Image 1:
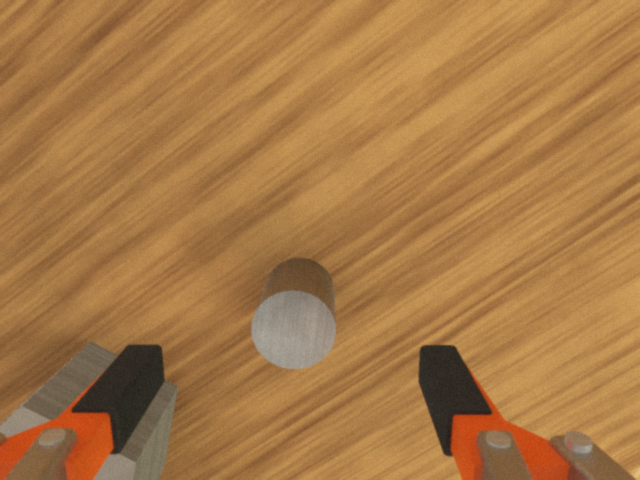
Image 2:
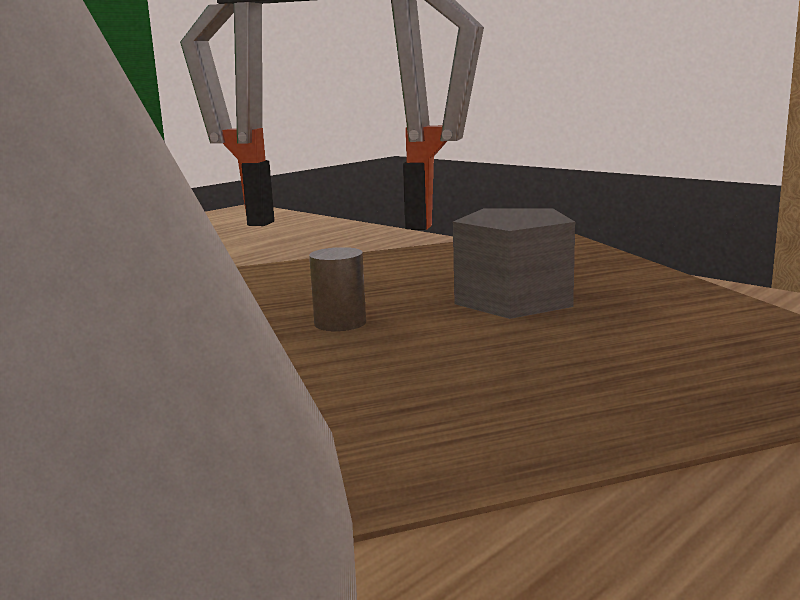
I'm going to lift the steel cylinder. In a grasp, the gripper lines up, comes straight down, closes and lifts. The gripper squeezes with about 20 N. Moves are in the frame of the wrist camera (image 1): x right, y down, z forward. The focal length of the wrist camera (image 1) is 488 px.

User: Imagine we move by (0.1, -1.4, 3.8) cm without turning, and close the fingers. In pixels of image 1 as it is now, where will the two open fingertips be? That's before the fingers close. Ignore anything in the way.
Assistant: (199, 298) and (398, 298)

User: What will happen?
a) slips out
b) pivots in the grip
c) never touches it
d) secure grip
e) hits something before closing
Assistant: d
